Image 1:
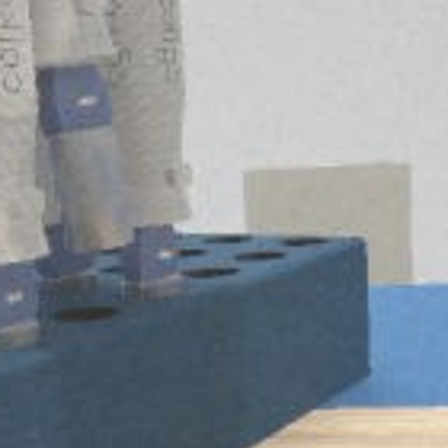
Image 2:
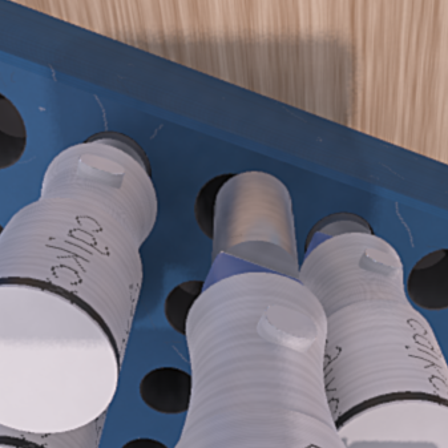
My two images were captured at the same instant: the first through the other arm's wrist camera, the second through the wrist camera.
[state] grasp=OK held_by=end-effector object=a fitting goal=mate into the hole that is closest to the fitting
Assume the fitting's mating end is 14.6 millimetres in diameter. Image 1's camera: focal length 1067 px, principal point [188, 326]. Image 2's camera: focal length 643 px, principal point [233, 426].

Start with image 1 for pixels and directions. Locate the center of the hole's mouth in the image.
[84, 313]
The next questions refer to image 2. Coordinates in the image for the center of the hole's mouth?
[230, 210]
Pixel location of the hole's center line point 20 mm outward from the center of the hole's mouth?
[229, 251]
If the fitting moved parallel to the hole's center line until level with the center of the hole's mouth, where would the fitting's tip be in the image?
[252, 178]
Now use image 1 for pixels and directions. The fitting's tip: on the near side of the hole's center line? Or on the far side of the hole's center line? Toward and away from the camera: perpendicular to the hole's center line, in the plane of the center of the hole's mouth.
near side
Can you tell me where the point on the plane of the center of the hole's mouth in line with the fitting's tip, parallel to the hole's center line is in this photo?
[107, 318]
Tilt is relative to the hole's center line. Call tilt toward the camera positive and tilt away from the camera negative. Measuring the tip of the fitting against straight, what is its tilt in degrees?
+2°
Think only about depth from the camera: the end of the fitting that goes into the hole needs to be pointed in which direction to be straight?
Away from the camera
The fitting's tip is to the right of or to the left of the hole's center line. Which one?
right
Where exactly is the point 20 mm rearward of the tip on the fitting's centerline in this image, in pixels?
[82, 151]
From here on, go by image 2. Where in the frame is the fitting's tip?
[253, 206]
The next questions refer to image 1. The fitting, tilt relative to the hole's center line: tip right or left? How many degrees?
right, 6 degrees
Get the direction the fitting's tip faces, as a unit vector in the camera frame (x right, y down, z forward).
[0.18, 0.97, 0.18]
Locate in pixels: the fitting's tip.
[101, 247]
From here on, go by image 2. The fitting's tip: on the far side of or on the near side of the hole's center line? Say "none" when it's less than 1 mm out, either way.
near side
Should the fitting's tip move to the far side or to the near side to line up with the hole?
far side
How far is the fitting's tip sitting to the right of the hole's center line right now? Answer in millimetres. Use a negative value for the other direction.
4.5
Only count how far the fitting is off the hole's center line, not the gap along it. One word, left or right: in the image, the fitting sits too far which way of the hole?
right
